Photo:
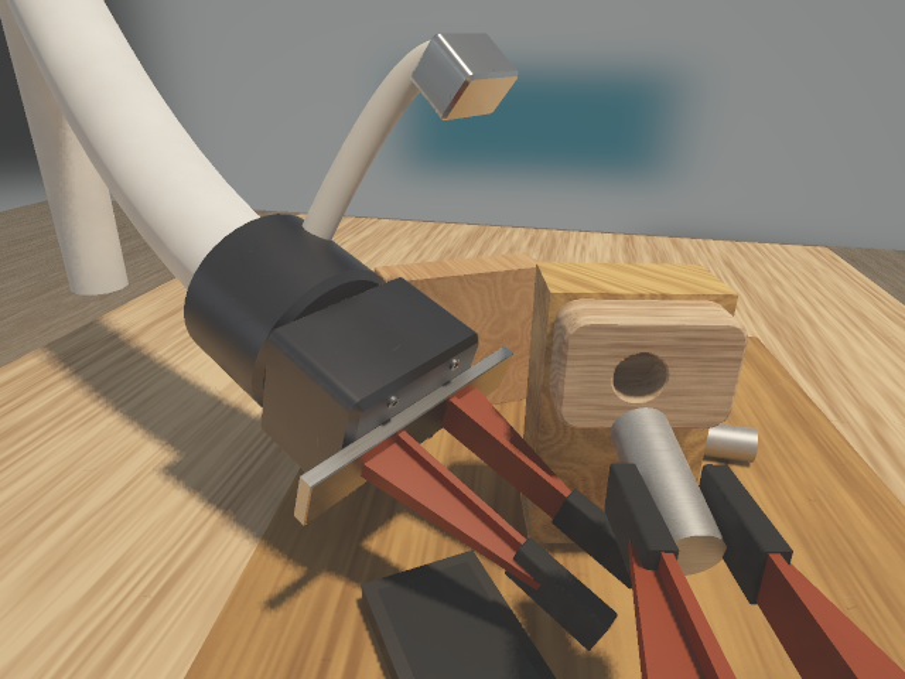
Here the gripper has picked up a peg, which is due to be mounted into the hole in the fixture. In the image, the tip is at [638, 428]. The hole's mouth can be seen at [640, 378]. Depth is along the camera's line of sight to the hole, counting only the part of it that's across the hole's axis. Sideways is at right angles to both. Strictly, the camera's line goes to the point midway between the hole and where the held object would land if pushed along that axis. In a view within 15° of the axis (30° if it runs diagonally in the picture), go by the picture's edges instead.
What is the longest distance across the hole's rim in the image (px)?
55
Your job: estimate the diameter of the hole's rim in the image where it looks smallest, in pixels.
46
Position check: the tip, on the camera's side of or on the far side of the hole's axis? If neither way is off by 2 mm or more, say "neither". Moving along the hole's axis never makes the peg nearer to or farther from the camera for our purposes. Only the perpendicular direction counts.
neither
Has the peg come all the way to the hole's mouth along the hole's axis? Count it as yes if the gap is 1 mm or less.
no
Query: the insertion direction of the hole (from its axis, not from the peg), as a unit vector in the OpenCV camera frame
[-0.01, -0.41, 0.91]
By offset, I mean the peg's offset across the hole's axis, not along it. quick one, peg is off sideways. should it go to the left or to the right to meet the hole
to the right
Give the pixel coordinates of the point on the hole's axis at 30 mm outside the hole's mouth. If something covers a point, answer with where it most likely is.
[669, 425]
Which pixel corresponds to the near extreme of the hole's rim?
[628, 357]
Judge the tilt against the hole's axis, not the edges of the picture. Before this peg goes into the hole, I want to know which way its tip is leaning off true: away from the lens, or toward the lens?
Toward the lens
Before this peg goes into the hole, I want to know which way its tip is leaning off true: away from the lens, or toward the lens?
Toward the lens
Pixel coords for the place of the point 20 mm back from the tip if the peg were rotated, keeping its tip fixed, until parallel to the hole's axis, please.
[659, 467]
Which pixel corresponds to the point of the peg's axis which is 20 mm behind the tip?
[659, 479]
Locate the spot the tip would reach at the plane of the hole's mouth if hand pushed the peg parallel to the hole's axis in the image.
[618, 390]
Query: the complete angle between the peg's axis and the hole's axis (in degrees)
14
